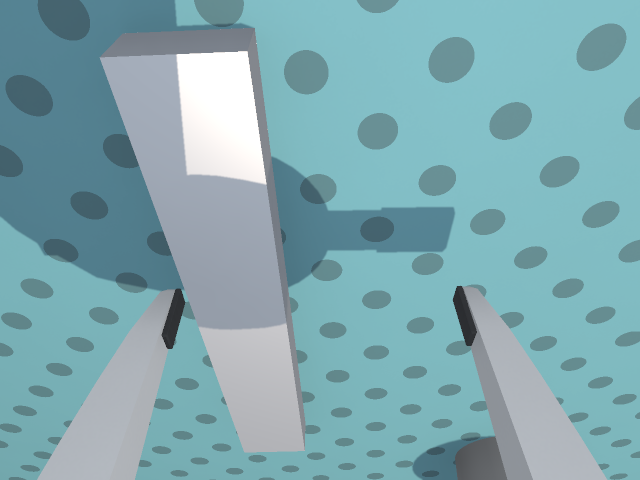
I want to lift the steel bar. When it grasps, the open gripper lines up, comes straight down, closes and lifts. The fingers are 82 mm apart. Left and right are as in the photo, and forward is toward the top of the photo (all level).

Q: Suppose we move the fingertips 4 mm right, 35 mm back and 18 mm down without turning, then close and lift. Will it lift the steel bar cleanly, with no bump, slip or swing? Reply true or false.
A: false

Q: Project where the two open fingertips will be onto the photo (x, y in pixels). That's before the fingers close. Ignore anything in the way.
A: (221, 317) and (434, 315)
